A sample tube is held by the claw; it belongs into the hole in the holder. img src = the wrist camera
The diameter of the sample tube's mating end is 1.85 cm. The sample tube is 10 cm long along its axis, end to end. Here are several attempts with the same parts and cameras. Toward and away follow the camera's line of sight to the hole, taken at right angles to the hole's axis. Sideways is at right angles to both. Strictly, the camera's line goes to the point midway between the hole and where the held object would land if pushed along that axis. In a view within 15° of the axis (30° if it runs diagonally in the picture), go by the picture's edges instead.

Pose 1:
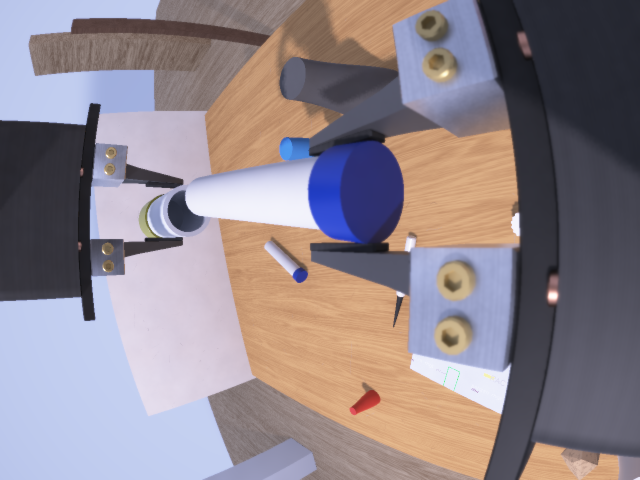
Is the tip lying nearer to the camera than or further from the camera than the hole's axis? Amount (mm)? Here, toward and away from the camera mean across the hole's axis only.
further, 3.7 mm
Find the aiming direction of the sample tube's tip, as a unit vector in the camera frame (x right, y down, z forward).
[-0.66, -0.10, 0.74]

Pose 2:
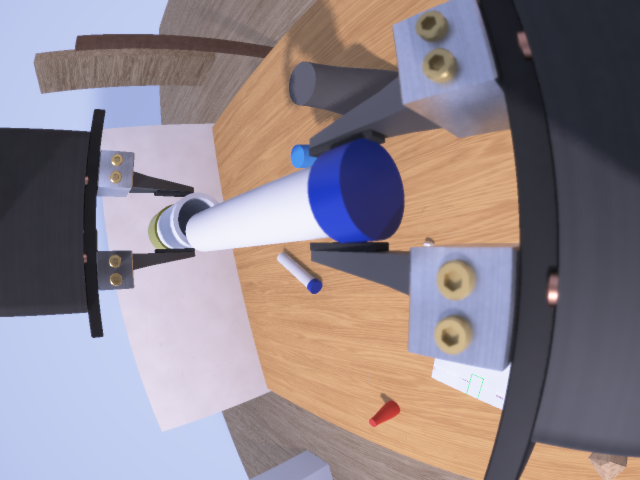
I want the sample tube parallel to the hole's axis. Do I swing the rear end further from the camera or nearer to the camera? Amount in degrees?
nearer, 2 degrees
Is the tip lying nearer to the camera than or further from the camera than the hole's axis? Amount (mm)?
nearer, 1.9 mm
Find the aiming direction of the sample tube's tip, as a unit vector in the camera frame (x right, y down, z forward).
[-0.66, 0.08, 0.75]

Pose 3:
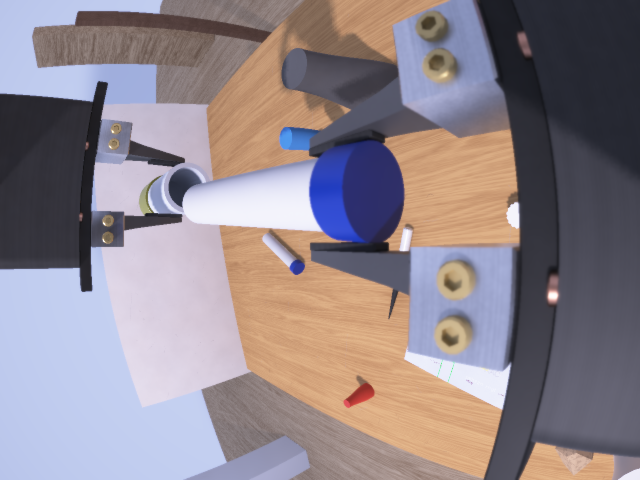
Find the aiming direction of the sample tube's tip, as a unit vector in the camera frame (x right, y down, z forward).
[-0.67, -0.06, 0.74]

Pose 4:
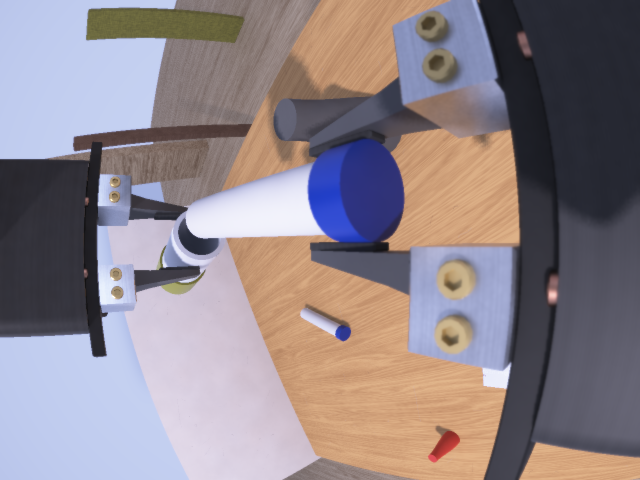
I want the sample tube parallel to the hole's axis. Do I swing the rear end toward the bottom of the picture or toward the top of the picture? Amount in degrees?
up, 18 degrees
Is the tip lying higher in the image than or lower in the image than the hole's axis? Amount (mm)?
higher, 4.2 mm
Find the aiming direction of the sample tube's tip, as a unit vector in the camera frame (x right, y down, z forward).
[-0.66, 0.01, 0.75]

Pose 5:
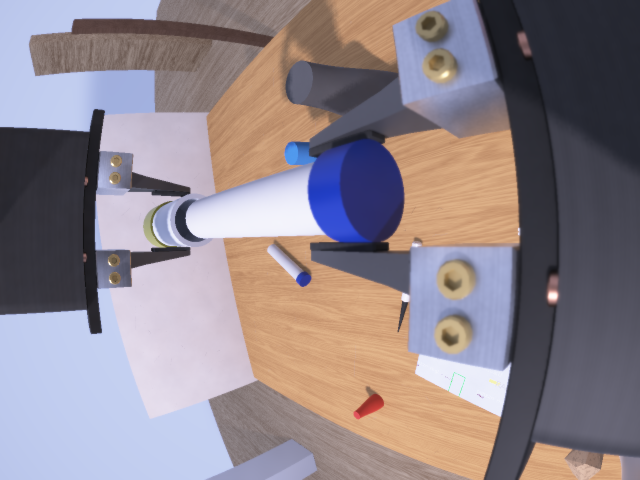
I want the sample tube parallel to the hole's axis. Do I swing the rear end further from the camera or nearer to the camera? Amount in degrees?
0 degrees
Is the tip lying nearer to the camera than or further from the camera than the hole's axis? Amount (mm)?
0.0 mm
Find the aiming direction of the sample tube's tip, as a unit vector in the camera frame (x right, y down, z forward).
[-0.66, 0.01, 0.75]

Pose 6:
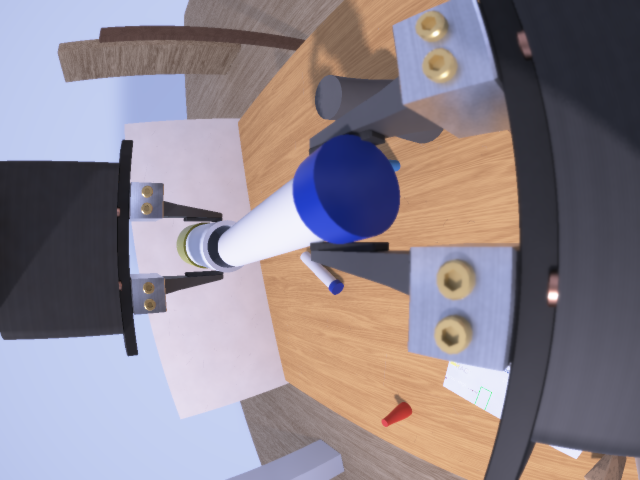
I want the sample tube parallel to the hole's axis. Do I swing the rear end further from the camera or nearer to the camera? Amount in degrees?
further, 6 degrees
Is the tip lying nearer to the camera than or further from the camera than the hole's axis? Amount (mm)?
further, 0.7 mm
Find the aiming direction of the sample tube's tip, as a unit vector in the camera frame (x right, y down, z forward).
[-0.49, 0.16, 0.86]

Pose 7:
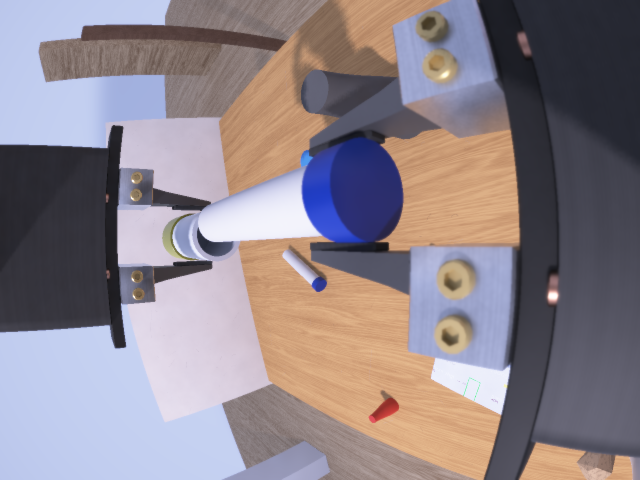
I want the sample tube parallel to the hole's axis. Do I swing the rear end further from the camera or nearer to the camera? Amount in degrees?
further, 2 degrees
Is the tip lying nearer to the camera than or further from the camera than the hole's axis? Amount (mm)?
nearer, 3.2 mm
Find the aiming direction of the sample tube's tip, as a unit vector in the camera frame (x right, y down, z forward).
[-0.60, 0.03, 0.80]

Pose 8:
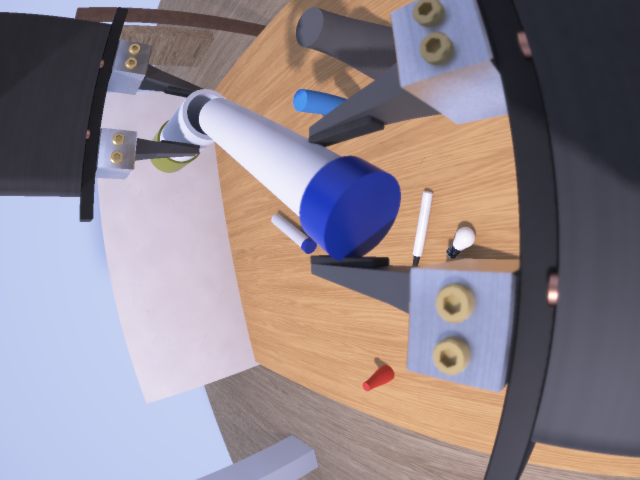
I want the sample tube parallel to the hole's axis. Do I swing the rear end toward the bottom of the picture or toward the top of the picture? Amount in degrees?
up, 32 degrees
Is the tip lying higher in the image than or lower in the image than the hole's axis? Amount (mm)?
lower, 4.3 mm
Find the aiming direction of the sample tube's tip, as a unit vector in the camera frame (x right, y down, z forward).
[-0.56, -0.52, 0.65]
